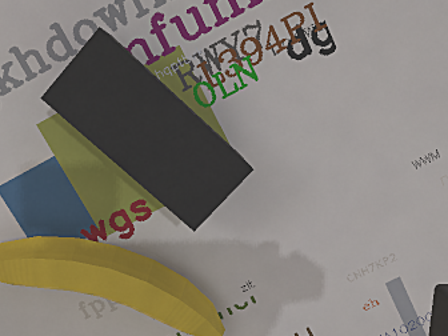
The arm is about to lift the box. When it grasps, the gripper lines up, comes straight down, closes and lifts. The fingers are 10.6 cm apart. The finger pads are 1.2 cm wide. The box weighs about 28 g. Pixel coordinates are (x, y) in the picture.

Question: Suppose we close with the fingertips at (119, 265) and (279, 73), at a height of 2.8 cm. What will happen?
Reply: It's held firmly, and lifts cleanly.
